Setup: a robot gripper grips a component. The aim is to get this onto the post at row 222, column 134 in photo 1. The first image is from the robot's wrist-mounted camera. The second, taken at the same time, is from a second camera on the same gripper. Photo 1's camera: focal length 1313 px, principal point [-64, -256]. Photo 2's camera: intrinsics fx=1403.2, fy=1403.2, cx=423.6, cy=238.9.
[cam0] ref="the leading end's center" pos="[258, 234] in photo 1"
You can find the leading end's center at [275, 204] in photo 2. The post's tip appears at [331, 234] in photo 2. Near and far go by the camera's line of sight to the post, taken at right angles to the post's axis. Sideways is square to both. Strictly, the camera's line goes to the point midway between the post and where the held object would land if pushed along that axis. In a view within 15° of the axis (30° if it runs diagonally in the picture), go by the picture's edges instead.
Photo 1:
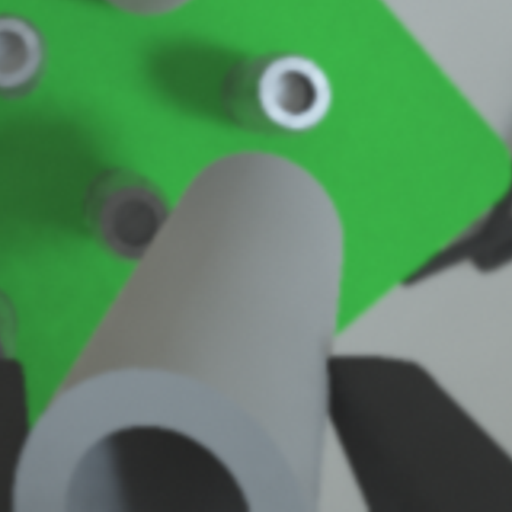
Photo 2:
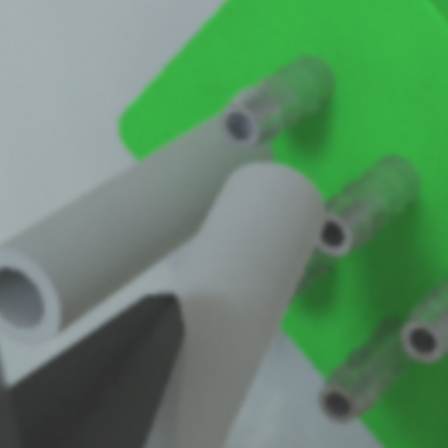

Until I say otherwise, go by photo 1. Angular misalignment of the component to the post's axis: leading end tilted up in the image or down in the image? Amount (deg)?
up, 9°
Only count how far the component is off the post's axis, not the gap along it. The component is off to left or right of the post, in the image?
Right
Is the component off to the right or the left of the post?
It's off to the right.
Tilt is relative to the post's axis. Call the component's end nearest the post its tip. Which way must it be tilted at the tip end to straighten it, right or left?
left
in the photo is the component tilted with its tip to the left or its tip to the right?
right
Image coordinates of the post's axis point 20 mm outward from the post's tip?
[153, 242]
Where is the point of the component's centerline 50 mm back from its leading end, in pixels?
[169, 492]
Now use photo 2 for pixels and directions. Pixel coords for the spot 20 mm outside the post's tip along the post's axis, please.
[257, 296]
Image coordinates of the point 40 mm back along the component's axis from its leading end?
[162, 427]
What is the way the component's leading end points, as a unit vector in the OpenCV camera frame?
[0.22, -0.61, 0.76]
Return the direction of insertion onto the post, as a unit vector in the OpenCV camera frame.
[0.41, -0.39, 0.82]
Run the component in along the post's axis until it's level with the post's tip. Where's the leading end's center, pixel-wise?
[320, 170]
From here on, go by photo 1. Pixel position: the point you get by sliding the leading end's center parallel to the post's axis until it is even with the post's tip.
[237, 223]
